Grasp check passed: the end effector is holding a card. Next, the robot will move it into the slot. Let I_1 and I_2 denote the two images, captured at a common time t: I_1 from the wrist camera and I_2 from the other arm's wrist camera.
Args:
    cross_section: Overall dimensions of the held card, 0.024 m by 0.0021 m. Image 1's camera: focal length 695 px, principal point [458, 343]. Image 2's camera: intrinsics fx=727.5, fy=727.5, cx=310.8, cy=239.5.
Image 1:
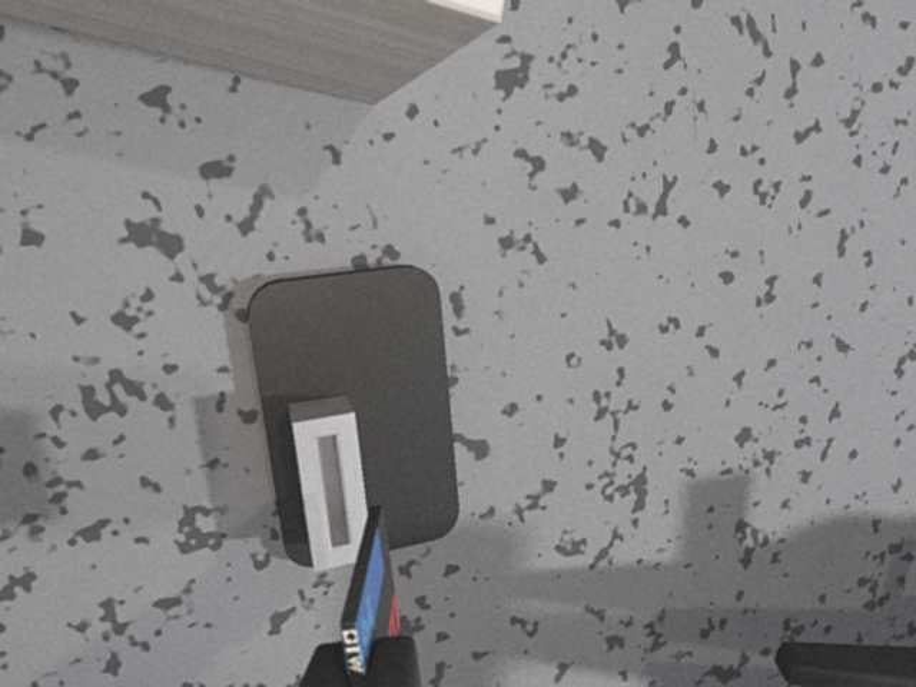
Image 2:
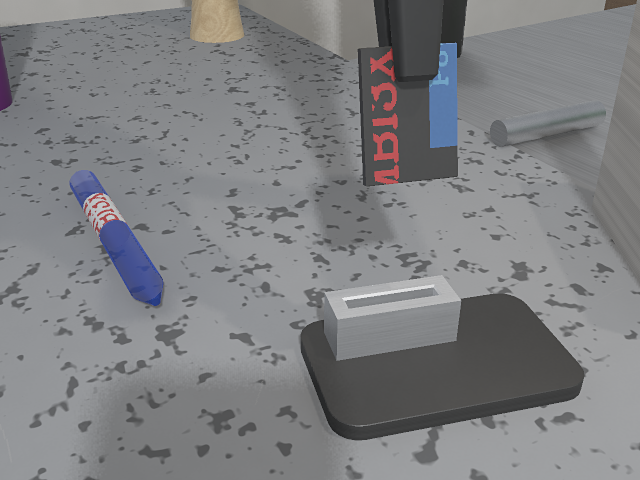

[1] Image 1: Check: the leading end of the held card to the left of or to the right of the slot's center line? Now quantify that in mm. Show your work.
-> Leading end at [386, 569], slot at [334, 493]
Gap along the axis ≈ 36.8 mm
Pushed straight in, it lands at [353, 484]
Its miss has a component of 21.2 px to the right
Scale that way ≈ 4.68 px/mm
Offset = 21.2 / 4.68 = 4.5 mm
Final answer: right, 4.5 mm
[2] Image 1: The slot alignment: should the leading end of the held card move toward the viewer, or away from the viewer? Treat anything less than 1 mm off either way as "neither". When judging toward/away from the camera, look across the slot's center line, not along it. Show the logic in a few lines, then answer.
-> Image 1: leading end at [386, 569], slot at [334, 493]
Image 2: leading end at [411, 181], slot at [392, 296]
Let g be the gap along the axis, d the offset away from image 1's camera, and s the offset to the right in image 1
s ≈ 4.5 mm
In image 1 it looks 15.0 mm out along the axis: 0.42 g + 0.91 d - 0.03 s = 15.0
In image 2 it looks 28.2 mm out along the axis: 0.82 g - 0.3 d - 0.48 s = 28.2
Solving: g = 36.9 mm, d = -0.4 mm
Final answer: neither
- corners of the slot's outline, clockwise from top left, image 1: [317, 439], [336, 435], [350, 545], [332, 549]
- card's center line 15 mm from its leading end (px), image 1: [376, 624]
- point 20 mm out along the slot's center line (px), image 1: [347, 535]
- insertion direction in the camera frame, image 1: [-0.29, -0.20, 0.94]
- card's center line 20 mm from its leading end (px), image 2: [409, 97]
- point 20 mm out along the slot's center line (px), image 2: [396, 232]
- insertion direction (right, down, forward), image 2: [0.00, 0.86, 0.50]
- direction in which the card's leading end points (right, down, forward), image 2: [0.06, 0.97, 0.24]
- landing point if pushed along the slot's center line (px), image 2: [401, 304]
